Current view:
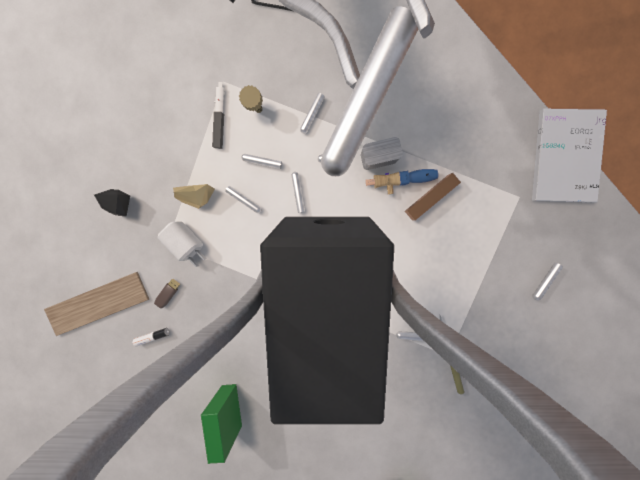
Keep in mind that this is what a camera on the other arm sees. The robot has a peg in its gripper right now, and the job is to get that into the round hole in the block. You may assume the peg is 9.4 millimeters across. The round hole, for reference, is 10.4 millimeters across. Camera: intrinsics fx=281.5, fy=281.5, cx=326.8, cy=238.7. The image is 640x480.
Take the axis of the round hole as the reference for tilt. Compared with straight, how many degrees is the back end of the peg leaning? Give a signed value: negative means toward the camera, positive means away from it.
+3.4°

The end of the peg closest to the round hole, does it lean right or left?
It leans left.
